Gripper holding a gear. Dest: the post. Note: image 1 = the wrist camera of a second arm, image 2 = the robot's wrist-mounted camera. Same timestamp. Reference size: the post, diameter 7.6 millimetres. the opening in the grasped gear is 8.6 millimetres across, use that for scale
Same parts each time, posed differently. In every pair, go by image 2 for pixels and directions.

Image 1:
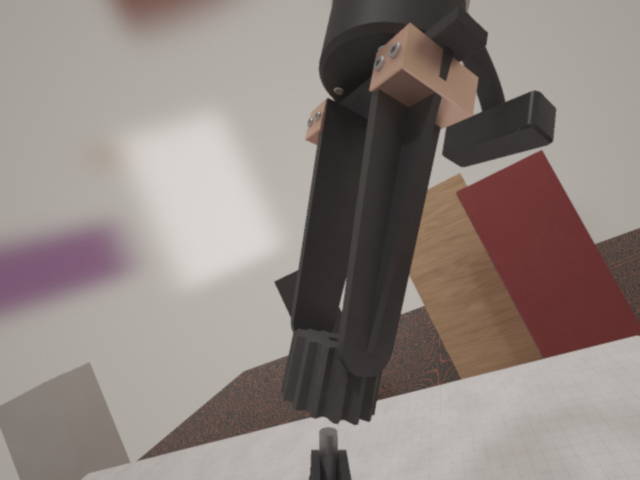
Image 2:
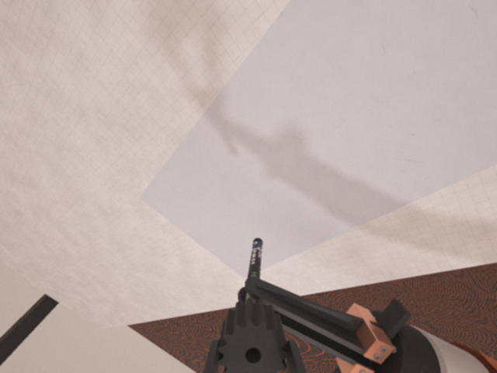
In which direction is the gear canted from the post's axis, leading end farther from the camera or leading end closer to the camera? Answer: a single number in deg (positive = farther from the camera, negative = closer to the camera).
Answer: 11
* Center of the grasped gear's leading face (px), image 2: [252, 327]
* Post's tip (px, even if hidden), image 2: [249, 309]

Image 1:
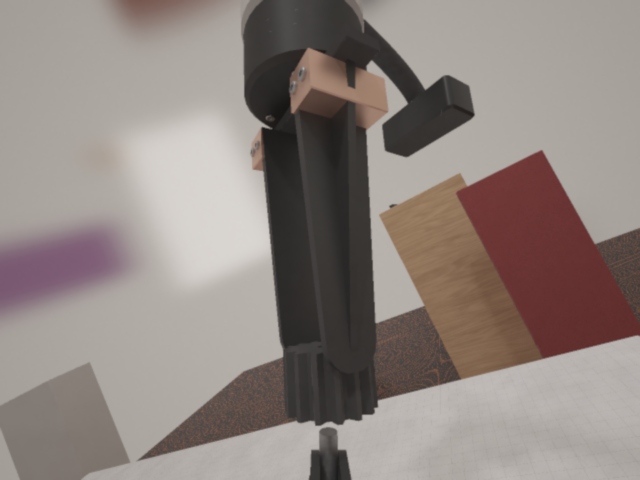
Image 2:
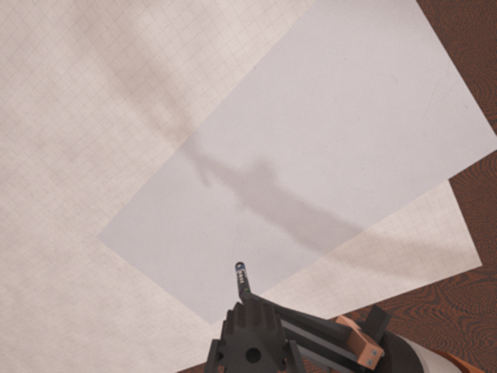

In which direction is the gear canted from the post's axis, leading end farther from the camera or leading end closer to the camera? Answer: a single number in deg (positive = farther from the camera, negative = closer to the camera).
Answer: 0
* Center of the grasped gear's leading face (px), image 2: [252, 327]
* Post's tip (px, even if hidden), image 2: [249, 321]

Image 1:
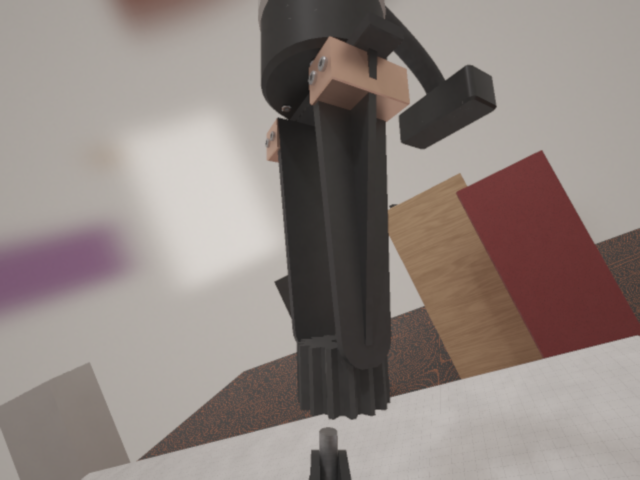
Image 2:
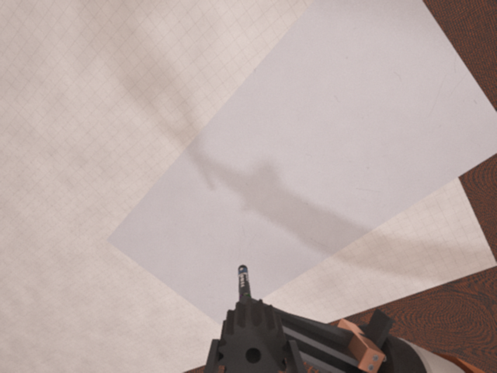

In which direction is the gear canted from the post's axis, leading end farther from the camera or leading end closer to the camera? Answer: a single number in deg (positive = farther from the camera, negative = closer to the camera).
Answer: -1
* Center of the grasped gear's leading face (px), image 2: [252, 327]
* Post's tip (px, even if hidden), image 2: [247, 326]
